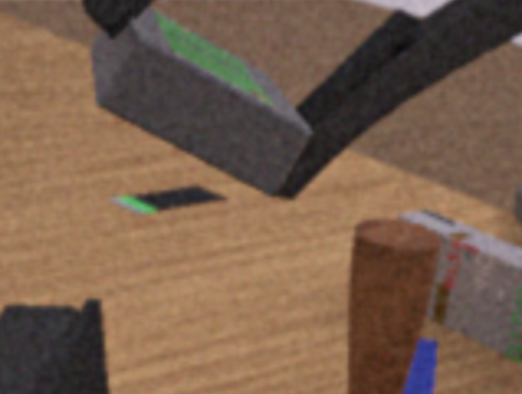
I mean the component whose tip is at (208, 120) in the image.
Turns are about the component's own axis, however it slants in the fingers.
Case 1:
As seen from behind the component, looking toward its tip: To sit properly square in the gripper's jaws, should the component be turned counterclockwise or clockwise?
Counterclockwise

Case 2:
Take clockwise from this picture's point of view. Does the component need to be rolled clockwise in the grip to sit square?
Yes

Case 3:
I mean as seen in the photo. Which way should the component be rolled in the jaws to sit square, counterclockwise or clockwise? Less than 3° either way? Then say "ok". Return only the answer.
Clockwise
